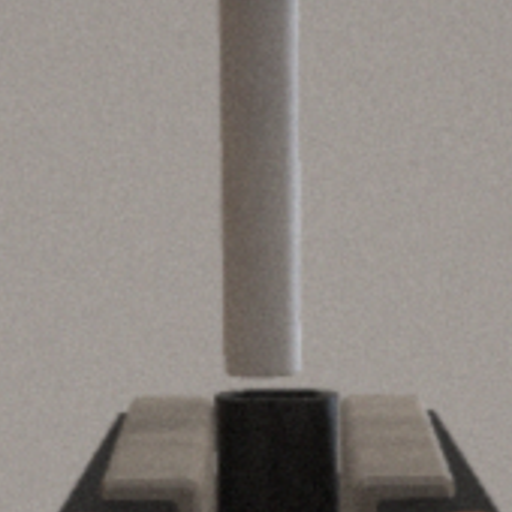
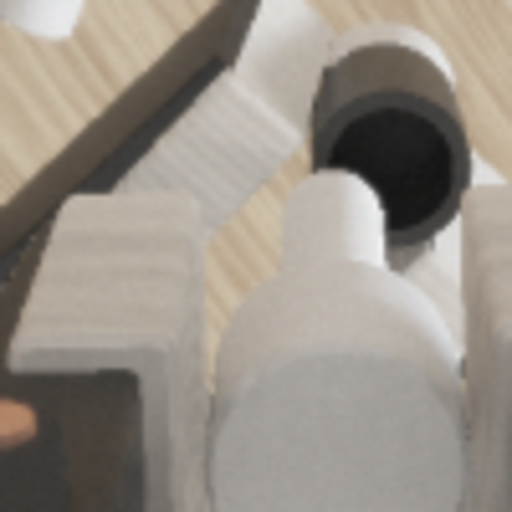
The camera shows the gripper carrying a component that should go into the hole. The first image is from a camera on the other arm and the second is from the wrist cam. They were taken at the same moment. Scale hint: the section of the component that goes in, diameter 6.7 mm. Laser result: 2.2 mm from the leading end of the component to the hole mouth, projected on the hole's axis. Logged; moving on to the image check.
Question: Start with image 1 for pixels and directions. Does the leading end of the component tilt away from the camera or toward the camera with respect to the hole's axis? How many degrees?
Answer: 0°
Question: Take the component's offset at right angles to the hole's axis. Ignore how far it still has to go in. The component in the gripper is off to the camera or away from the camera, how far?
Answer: To the camera, 4.8 mm.
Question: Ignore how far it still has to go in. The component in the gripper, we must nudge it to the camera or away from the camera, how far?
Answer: Away from the camera, 4.8 mm.
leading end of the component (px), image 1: (262, 374)
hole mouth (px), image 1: (276, 394)
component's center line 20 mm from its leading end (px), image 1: (259, 141)
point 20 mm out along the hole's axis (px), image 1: (274, 170)
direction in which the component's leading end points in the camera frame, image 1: [0.01, 0.99, 0.10]
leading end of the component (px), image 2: (331, 217)
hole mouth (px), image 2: (391, 170)
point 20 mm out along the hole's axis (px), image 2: (400, 247)
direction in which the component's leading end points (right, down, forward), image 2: [-0.01, -0.23, 0.97]
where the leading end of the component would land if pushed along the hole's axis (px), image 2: (331, 208)
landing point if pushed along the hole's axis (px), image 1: (262, 400)
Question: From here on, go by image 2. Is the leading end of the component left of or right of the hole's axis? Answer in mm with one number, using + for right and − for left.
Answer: -4.1
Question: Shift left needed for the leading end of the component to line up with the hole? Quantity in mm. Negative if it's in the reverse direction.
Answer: -4.1
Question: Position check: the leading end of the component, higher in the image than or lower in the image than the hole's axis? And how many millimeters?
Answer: lower, 2.8 mm
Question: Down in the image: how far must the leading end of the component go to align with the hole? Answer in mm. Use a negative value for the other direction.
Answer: -2.8
